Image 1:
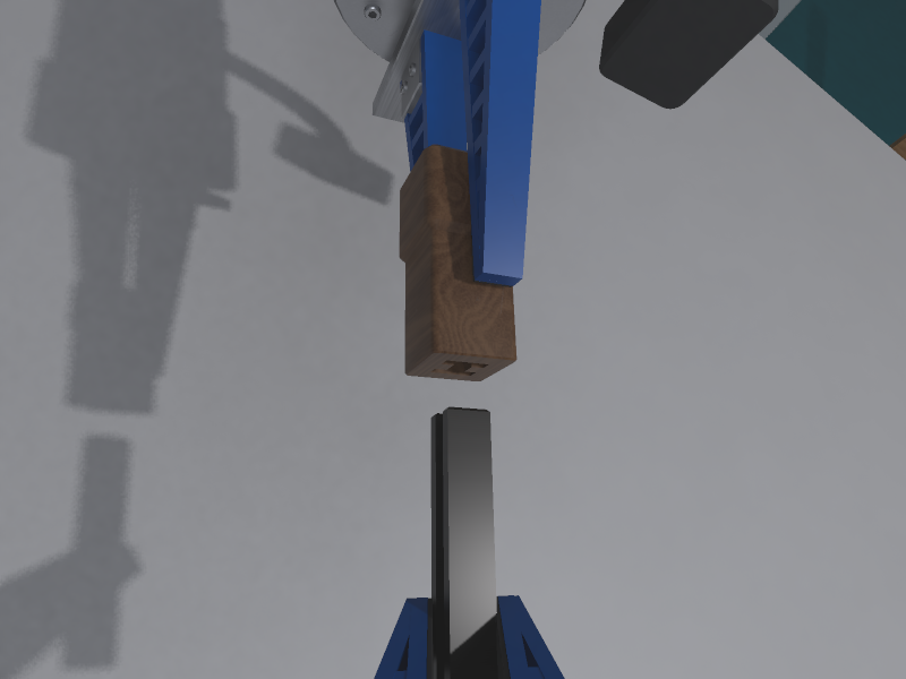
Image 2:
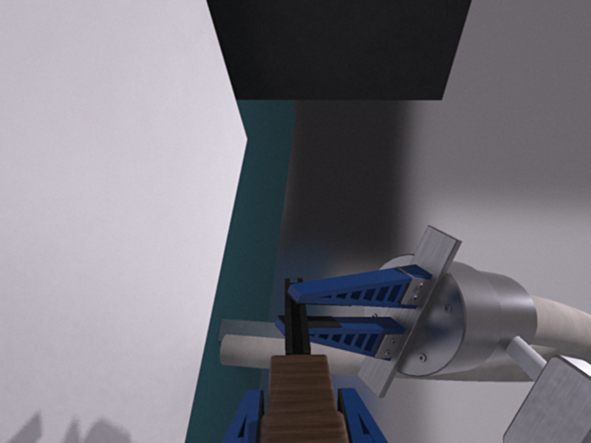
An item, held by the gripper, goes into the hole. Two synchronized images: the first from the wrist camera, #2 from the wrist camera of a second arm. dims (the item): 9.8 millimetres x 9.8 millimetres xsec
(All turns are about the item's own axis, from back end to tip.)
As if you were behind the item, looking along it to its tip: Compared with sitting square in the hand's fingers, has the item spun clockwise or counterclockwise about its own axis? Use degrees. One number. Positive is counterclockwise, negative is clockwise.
-21
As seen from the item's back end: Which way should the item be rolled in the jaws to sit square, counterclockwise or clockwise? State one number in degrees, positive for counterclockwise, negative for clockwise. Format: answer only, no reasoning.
21
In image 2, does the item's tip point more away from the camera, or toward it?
toward
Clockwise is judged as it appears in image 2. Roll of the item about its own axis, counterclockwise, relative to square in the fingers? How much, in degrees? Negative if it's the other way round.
21
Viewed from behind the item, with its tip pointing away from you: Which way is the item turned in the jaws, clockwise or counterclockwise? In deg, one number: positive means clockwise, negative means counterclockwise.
21
